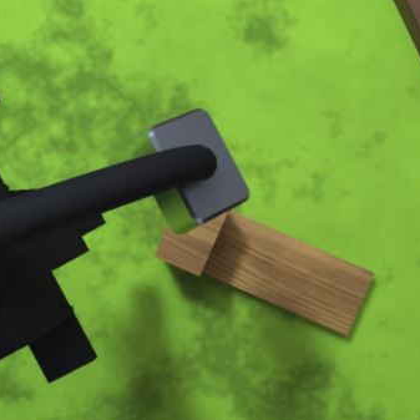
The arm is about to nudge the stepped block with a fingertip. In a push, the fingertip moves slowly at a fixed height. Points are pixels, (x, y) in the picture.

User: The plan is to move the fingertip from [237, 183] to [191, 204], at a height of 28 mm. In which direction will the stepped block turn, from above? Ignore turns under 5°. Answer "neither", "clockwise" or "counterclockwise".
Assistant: counterclockwise

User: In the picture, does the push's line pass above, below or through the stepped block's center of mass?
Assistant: Above it

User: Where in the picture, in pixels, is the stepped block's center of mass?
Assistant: [234, 249]

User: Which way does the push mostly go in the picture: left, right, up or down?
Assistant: left
